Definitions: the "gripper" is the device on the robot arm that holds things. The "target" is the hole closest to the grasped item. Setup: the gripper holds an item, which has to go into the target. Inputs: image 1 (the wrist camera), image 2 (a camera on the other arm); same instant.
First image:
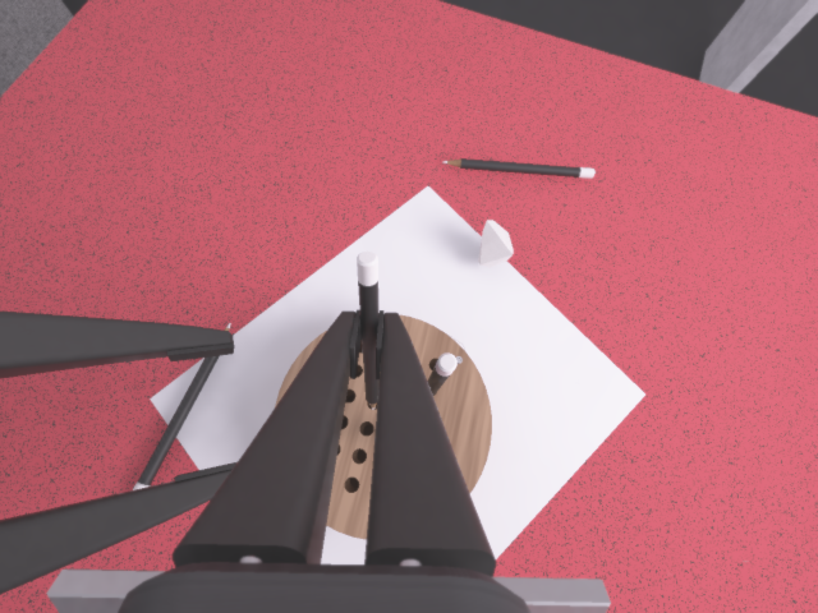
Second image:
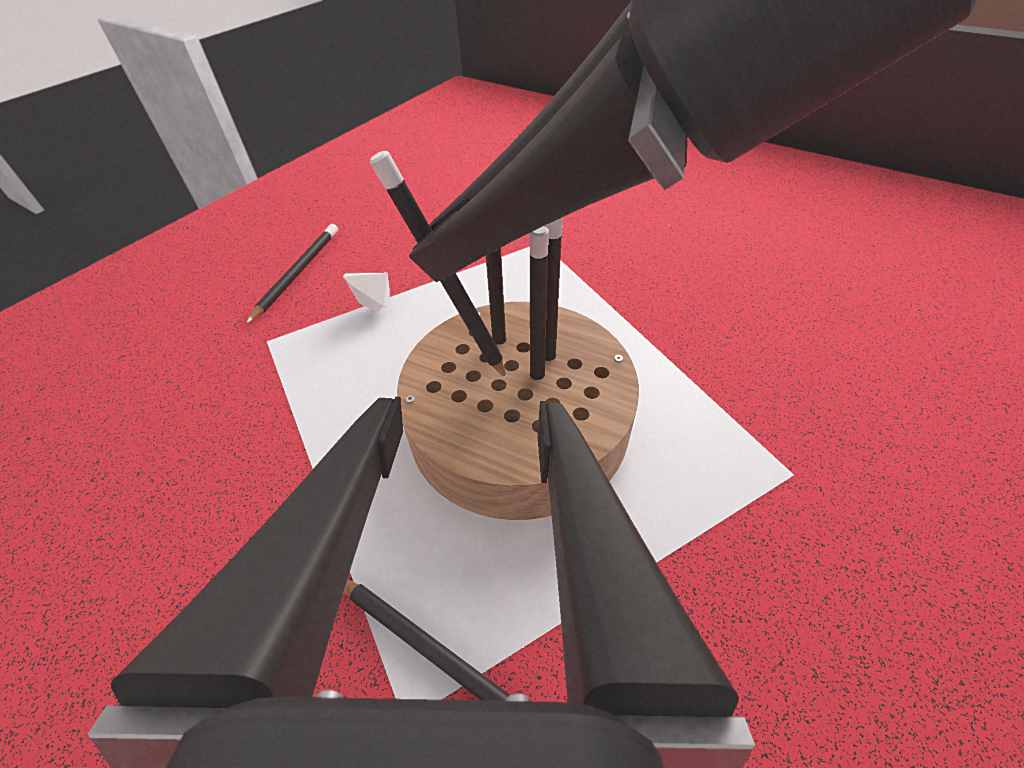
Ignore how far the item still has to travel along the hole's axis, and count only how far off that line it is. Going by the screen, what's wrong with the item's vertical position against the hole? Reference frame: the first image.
It's low
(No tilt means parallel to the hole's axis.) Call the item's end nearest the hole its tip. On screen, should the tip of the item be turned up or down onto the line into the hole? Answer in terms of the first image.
up
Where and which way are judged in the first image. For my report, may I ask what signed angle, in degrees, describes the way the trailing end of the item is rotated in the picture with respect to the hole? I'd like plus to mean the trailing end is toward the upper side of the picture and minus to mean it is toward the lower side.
+21°
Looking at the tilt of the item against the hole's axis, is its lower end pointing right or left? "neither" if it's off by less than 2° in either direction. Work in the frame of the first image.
neither
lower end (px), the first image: [373, 409]
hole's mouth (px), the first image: [373, 402]
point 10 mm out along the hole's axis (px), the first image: [373, 400]
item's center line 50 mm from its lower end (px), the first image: [371, 368]
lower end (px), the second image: [506, 379]
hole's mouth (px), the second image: [498, 385]
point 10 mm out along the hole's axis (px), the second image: [497, 373]
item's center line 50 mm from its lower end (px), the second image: [468, 313]
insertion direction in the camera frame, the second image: [0.03, 0.66, 0.75]
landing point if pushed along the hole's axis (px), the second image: [506, 386]
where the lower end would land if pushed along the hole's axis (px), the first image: [373, 410]
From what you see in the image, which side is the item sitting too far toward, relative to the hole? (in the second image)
The right
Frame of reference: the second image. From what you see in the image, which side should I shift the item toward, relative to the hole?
The left
